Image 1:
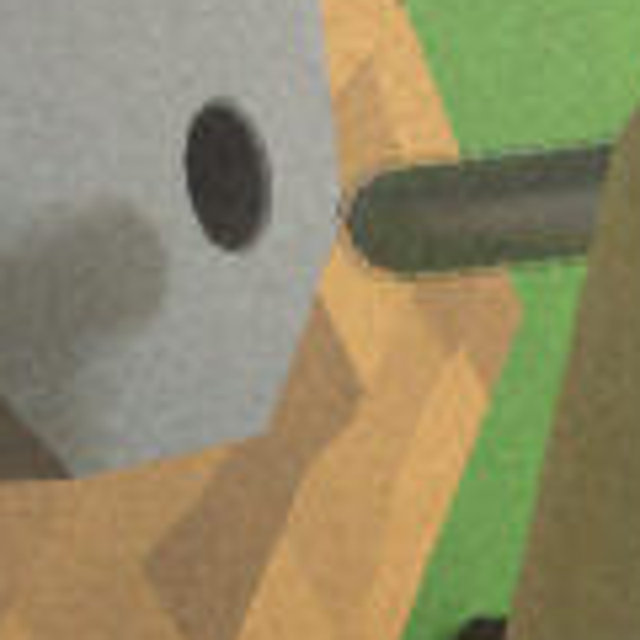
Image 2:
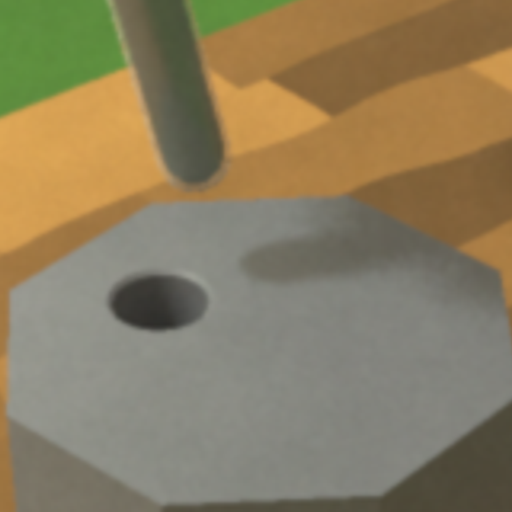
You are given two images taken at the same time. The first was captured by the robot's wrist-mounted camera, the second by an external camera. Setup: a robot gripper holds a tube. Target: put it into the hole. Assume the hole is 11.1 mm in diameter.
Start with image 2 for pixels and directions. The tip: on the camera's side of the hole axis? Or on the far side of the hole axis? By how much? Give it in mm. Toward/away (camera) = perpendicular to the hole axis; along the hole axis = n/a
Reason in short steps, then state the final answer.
Image 2: tip at [202, 184], hole at [160, 299]
Image 1: tip at [339, 227], hole at [230, 176]
Let g be the gap along the axis, d the offset away from image 2's camera, and s the offset to the right in image 2
s ≈ 5.4 mm
In image 2 it looks 12.6 mm out along the axis: 0.81 g + 0.58 d - 0.01 s = 12.6
In image 1 it looks 4.6 mm across the axis (down is positive): 1.0 d - 0.1 s = 4.6
Solving: g = 11.9 mm, d = 5.1 mm
Answer: 5.1 mm to the far side
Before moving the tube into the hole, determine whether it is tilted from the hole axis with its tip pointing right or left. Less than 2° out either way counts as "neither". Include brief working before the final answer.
Tip at [202, 184]
20 mm back along its center line: [158, 32]
If it were straight, that would be at [196, 30]
The difference has a component of 37.8 px left
At about 9.18 px/mm, that's 37.8 / 9.18 = 4.1 mm
Its back end leans asin(4.1 / 20) = 12° that way, so its tip points right
Answer: Right
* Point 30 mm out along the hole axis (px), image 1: [601, 118]
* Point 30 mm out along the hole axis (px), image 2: [148, 72]
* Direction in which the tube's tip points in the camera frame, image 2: [0.21, 0.73, 0.66]
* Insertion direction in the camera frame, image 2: [0.00, 0.74, 0.68]
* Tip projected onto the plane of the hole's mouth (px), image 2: [206, 270]
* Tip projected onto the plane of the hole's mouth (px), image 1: [198, 246]
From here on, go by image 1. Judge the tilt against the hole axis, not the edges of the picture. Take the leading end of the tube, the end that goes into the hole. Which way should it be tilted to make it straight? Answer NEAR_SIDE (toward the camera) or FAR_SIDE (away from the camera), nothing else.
FAR_SIDE
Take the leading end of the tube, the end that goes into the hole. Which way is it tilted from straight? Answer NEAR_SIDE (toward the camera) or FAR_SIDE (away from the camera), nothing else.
NEAR_SIDE
